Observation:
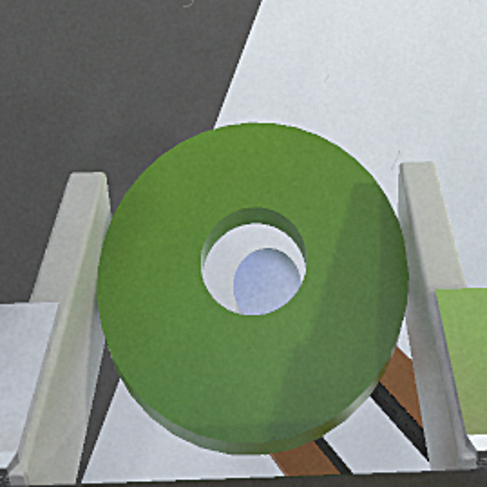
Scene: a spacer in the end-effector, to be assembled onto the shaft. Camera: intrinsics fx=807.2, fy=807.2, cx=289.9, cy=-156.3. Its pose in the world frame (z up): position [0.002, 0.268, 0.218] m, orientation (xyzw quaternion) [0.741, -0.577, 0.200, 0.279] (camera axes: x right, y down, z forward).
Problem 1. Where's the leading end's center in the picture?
(254, 274)

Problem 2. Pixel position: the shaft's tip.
(267, 284)

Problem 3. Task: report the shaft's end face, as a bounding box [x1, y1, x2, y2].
[233, 248, 300, 322]

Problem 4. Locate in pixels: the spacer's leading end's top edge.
(258, 139)

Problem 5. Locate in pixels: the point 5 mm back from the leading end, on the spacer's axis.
(253, 259)

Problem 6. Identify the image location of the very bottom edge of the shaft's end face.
(266, 322)

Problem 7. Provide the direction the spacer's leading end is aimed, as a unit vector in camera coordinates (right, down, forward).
[-0.01, 0.79, 0.61]

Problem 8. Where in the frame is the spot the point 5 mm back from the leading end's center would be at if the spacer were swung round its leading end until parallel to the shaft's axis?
(253, 264)

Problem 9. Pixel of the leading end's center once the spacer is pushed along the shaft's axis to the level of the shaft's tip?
(255, 287)

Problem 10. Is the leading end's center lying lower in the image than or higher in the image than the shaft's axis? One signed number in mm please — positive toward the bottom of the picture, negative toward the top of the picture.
+0.5

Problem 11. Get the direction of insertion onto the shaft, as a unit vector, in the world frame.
[-0.69, -0.59, -0.43]

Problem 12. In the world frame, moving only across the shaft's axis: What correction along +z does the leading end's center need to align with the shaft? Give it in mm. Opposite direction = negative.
+0.9

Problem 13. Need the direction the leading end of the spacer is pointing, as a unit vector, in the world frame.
[-0.78, -0.52, -0.33]

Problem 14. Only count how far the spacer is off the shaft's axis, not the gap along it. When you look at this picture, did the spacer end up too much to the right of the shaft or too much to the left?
left

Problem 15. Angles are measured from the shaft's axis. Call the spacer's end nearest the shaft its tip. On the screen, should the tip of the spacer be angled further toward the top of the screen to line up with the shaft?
Yes
